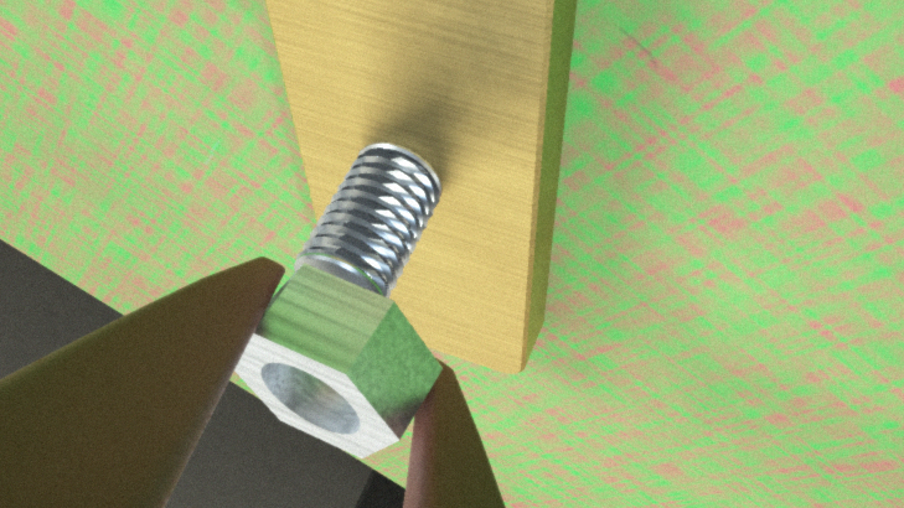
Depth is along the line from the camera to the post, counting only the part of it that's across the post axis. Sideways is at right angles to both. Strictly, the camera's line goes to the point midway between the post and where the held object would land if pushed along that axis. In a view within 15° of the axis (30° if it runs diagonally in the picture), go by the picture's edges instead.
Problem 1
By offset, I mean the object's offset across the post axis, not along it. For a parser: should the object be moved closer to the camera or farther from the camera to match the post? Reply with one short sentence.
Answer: It should be moved farther from the camera.
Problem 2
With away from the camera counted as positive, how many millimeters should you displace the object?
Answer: 2 mm
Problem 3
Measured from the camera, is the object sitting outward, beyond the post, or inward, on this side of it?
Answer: Inward
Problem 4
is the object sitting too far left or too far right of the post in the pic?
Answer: too far right
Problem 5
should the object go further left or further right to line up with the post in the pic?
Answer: further left
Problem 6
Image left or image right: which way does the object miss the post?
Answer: Image right
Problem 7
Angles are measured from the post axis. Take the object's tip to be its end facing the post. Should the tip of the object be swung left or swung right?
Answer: It should be swung left.
